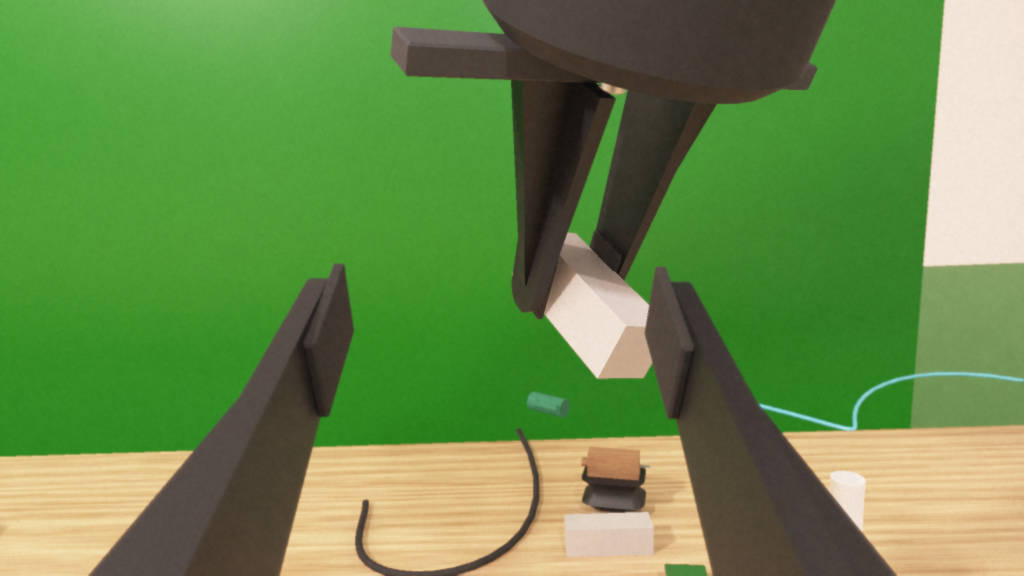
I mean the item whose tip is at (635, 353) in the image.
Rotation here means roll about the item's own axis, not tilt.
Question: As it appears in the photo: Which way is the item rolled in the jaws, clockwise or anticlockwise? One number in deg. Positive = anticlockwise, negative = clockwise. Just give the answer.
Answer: -13
